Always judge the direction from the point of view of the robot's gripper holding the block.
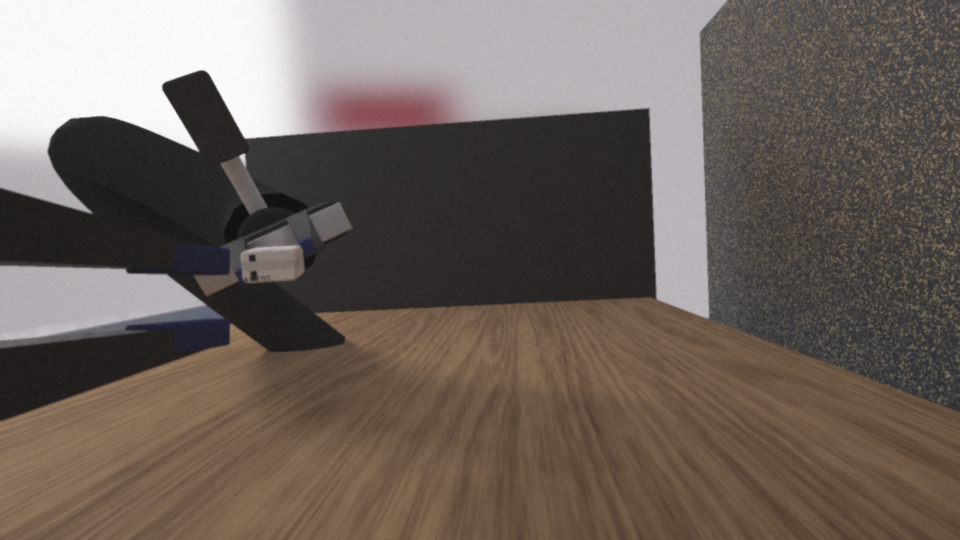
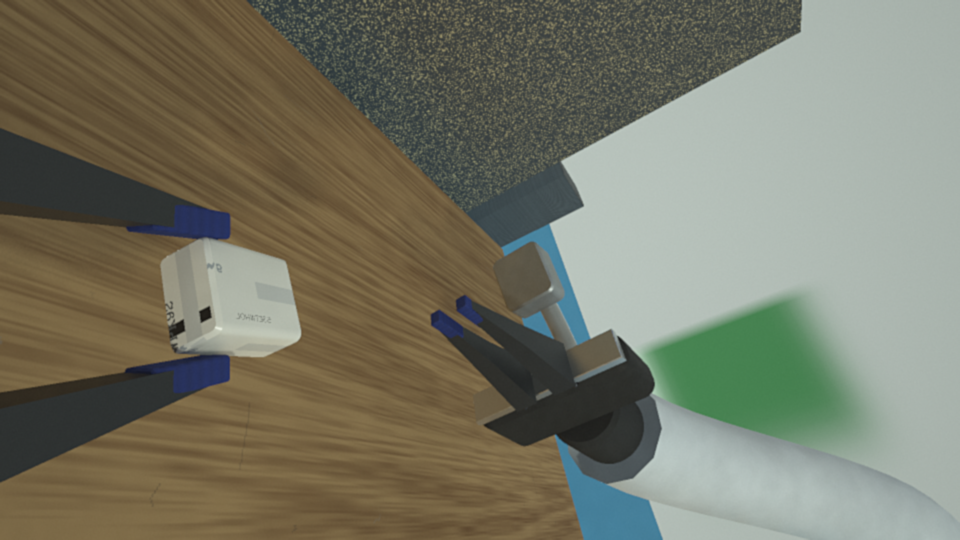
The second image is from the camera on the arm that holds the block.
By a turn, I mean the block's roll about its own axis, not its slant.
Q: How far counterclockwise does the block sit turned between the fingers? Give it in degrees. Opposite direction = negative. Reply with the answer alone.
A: 23
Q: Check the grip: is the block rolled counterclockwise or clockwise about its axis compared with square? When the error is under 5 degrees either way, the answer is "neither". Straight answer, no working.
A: counterclockwise
